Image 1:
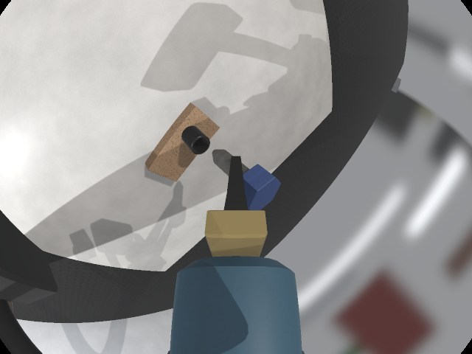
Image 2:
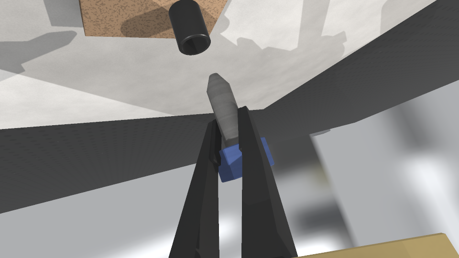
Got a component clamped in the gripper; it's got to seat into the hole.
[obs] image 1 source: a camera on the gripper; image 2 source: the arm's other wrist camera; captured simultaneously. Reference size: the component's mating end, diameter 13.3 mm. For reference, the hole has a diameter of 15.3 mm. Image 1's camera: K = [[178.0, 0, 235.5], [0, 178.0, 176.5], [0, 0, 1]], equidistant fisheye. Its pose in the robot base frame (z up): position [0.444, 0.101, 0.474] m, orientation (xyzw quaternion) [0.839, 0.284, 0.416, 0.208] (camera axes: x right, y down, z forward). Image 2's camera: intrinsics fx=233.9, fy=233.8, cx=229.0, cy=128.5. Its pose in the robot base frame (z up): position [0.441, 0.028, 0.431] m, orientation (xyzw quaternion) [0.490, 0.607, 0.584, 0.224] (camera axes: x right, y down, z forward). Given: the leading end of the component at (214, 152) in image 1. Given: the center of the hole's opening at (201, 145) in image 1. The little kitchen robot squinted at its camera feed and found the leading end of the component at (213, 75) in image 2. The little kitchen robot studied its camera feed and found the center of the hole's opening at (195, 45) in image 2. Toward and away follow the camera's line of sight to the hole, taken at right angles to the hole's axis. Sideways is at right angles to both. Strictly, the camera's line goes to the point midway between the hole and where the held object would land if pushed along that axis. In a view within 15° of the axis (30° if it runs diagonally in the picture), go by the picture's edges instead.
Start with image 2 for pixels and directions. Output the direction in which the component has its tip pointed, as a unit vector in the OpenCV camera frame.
[-0.33, -0.93, 0.17]
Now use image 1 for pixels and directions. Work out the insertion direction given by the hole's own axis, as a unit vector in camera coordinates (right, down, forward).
[-0.58, -0.58, 0.57]
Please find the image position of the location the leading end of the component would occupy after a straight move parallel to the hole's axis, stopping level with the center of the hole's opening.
(203, 140)
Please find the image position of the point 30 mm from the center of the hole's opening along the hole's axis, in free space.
(218, 163)
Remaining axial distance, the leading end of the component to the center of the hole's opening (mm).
20.3 mm
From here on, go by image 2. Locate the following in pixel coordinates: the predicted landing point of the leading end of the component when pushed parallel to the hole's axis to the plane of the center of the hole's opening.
(203, 44)
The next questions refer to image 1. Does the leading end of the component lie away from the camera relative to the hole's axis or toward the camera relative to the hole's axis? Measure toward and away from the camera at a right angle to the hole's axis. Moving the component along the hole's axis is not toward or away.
toward
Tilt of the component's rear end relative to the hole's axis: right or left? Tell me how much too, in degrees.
right, 3°
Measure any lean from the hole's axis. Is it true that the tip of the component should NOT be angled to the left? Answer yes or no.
yes
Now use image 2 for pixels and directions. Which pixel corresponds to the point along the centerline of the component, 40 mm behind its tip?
(237, 142)
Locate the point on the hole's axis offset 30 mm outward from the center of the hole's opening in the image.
(210, 92)
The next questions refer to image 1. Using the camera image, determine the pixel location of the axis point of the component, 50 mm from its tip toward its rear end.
(258, 189)
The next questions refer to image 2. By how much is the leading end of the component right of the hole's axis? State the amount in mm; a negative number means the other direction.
+4.8
